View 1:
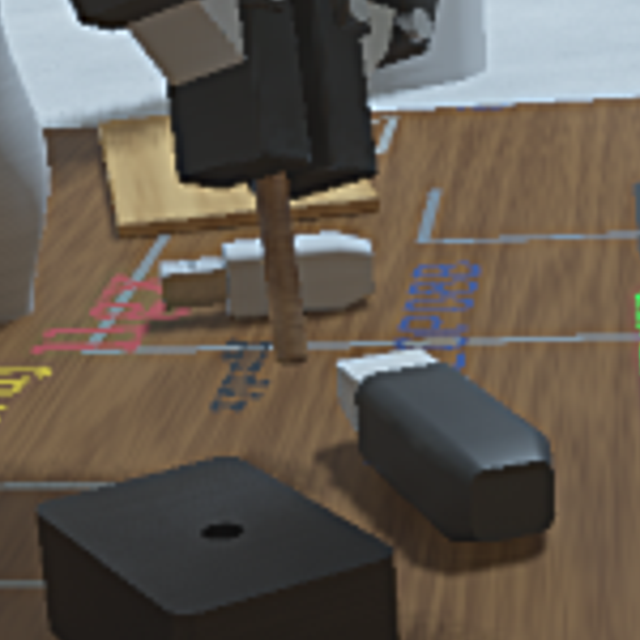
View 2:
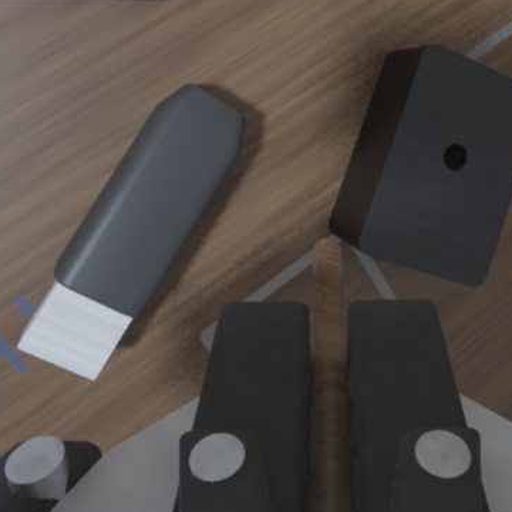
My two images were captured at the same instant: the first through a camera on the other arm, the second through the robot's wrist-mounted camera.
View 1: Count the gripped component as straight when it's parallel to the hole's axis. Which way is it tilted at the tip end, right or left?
right

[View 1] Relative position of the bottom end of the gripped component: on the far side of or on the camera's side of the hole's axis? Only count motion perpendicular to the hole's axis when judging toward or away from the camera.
far side

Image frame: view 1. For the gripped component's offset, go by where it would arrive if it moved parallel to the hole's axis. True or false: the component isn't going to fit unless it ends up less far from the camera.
True

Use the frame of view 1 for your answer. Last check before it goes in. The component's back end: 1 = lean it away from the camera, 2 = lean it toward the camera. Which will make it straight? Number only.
2

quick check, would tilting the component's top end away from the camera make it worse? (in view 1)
yes

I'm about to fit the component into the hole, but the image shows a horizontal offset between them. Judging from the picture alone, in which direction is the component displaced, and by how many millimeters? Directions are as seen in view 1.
Right, 11 mm.

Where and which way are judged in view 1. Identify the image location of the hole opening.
(222, 531)

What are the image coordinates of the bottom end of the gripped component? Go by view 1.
(292, 363)

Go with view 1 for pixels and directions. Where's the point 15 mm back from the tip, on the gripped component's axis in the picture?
(279, 252)

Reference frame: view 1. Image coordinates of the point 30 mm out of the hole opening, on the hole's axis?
(201, 294)

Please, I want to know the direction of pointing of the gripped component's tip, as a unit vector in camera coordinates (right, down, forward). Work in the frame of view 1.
[0.10, 0.98, -0.18]

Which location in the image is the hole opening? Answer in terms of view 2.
(455, 157)

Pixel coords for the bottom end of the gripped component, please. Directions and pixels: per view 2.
(327, 248)

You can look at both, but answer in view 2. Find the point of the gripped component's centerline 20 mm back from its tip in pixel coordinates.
(328, 333)

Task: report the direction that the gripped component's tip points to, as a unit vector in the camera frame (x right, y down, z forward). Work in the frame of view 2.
[-0.01, -0.40, 0.92]

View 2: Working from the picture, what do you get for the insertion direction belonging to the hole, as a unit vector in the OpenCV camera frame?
[-0.34, -0.07, 0.94]

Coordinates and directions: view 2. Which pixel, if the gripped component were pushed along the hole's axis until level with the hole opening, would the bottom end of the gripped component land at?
(307, 234)

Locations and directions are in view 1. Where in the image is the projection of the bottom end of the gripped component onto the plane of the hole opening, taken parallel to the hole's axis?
(298, 436)
